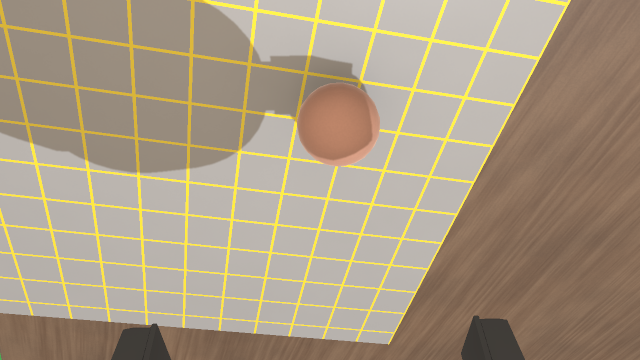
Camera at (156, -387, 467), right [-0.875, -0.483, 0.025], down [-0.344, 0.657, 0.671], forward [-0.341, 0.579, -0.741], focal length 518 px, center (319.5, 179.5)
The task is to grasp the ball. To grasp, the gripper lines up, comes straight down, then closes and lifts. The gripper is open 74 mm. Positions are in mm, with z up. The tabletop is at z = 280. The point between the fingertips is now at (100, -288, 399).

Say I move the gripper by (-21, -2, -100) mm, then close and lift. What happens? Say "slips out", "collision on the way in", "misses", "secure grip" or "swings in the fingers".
secure grip

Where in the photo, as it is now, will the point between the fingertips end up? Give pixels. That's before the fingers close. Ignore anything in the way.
(358, 125)
